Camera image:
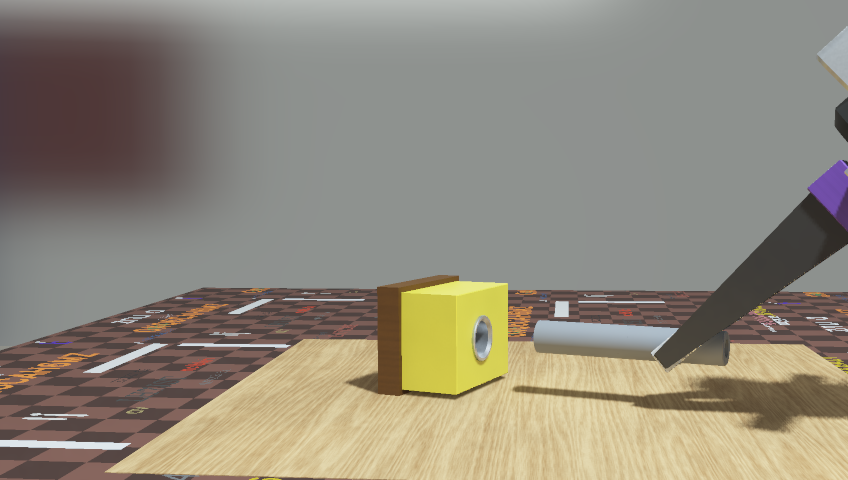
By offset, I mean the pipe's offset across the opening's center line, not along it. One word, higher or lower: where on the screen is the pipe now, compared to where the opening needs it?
higher
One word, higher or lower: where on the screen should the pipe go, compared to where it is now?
lower
